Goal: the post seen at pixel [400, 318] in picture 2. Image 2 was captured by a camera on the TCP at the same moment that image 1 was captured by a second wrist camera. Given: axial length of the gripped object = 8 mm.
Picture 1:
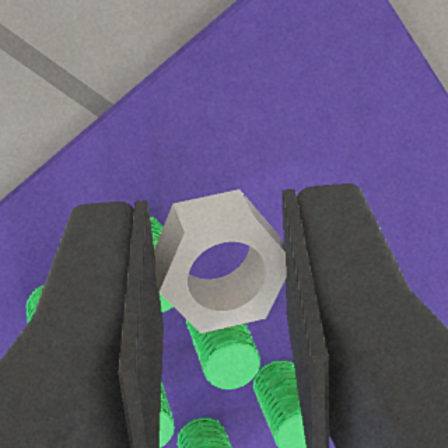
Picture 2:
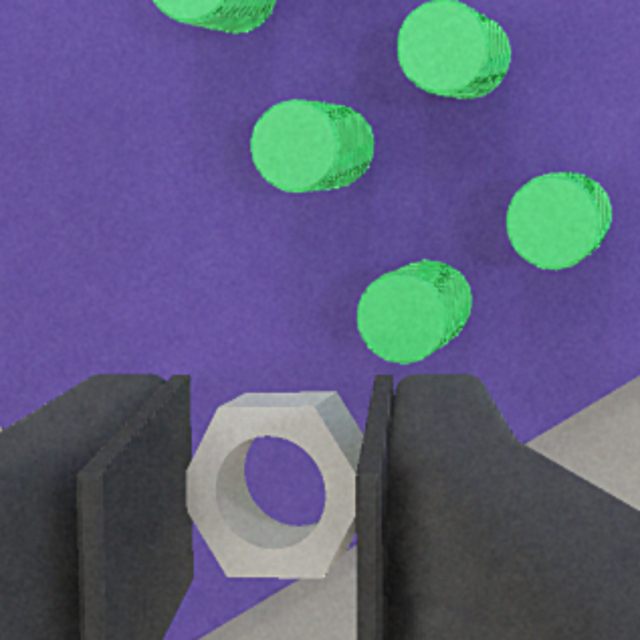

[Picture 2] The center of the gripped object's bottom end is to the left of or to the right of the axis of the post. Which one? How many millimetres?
left, 7.6 mm
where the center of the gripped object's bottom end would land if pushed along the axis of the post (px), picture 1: (193, 203)
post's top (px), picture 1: (154, 289)
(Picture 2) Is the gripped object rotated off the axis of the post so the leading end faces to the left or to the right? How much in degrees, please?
0°
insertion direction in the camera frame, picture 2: [0.19, -0.07, 0.98]
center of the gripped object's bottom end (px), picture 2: (296, 472)
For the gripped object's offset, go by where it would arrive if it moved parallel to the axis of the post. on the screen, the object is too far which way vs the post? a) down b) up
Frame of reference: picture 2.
a
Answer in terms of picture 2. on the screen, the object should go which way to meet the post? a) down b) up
b
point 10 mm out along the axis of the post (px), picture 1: (165, 324)
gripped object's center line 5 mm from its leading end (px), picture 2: (281, 484)
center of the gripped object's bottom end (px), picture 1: (213, 246)
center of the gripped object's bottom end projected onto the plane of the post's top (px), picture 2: (331, 445)
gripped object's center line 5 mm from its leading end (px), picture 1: (221, 264)
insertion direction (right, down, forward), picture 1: [-0.21, -0.56, 0.80]
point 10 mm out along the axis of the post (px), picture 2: (379, 329)
